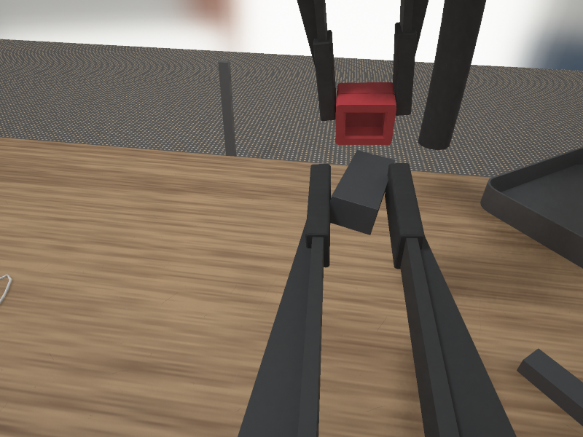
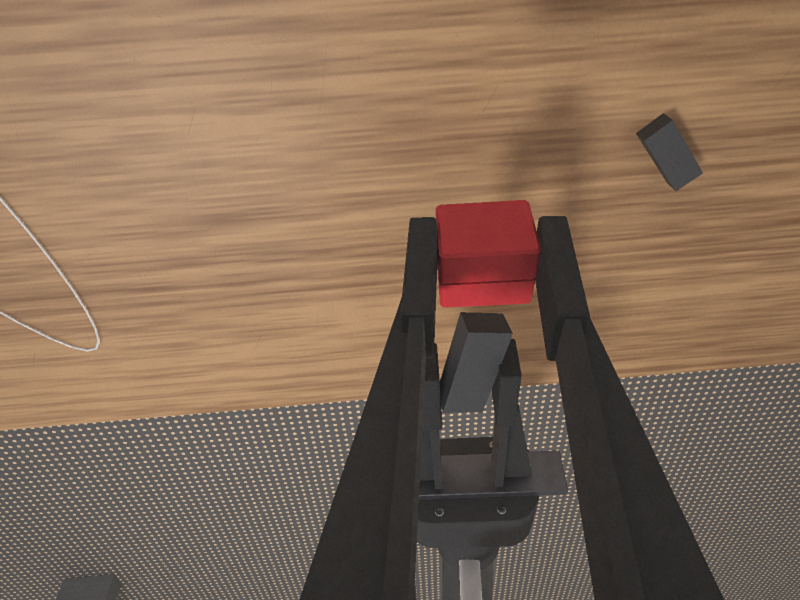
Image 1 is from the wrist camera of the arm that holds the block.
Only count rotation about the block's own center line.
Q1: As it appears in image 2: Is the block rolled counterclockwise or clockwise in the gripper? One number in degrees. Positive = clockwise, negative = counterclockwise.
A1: -10.4

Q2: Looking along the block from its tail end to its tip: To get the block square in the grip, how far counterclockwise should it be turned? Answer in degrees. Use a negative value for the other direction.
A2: 10.4
